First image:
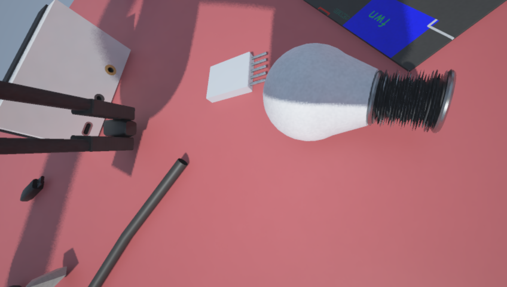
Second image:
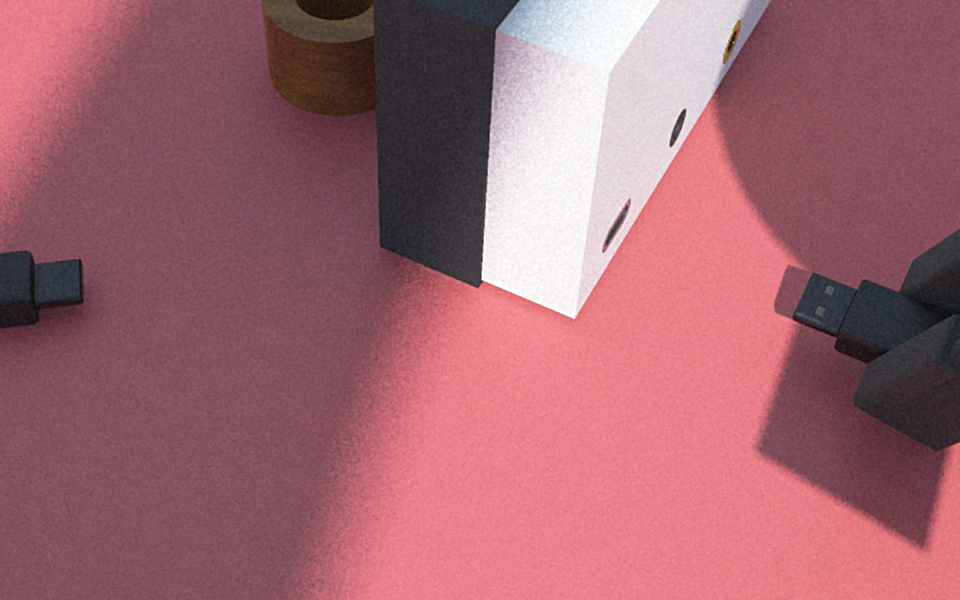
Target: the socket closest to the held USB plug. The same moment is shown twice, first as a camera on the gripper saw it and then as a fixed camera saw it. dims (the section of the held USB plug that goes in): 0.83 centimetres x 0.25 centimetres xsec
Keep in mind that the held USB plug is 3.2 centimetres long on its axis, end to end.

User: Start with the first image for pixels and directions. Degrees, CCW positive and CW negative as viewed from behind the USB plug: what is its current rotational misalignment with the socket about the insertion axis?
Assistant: 16°
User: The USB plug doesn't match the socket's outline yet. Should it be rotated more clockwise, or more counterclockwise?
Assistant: It should be rotated more clockwise.
